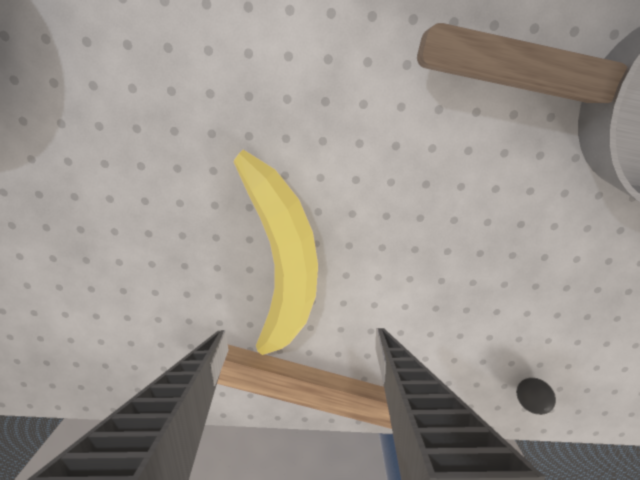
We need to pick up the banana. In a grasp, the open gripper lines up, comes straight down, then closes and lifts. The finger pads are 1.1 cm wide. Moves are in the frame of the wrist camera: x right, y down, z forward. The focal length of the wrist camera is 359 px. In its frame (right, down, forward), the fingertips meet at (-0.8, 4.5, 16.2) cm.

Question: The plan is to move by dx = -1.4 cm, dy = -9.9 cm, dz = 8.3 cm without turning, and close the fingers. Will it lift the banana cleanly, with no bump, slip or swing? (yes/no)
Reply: no
